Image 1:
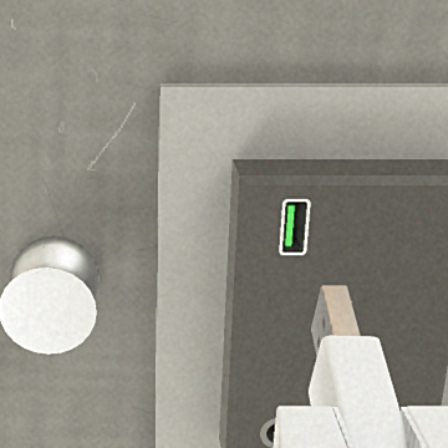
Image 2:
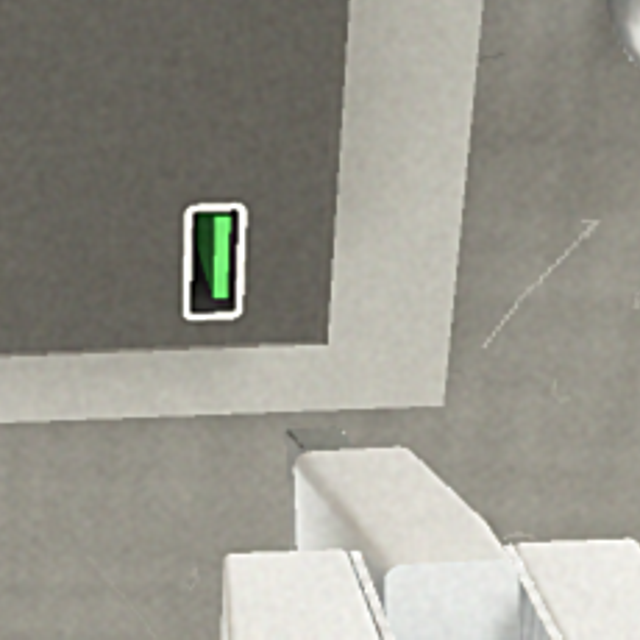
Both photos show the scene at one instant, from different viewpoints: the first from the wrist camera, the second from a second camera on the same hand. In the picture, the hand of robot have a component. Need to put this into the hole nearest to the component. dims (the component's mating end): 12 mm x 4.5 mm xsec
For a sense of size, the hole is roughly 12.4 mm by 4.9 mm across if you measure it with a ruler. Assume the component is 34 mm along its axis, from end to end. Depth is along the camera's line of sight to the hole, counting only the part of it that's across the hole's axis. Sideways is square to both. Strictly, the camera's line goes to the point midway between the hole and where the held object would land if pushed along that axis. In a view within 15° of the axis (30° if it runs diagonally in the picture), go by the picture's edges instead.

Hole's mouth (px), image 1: [294, 227]
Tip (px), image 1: [328, 307]
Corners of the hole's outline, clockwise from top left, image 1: [285, 201], [307, 201], [303, 252], [281, 252]
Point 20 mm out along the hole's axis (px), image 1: [316, 267]
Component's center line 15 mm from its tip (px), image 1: [345, 379]
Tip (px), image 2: [314, 498]
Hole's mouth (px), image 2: [214, 262]
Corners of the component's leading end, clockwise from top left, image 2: [284, 427], [338, 425], [344, 568], [290, 570]
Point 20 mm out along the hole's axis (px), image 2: [252, 376]
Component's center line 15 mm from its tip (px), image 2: [367, 565]
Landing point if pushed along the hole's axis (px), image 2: [231, 265]
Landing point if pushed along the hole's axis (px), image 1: [286, 225]

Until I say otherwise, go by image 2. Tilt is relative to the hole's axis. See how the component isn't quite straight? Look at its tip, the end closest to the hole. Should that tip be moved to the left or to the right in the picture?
Right

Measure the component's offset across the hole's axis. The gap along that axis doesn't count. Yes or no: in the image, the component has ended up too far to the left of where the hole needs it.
No

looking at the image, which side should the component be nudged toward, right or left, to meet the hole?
left

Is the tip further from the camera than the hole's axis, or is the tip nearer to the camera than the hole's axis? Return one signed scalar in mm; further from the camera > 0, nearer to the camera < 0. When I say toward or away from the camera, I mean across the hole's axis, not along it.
1.0

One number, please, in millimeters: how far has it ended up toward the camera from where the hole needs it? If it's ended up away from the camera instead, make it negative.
-1.0 mm

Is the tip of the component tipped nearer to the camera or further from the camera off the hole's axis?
Further
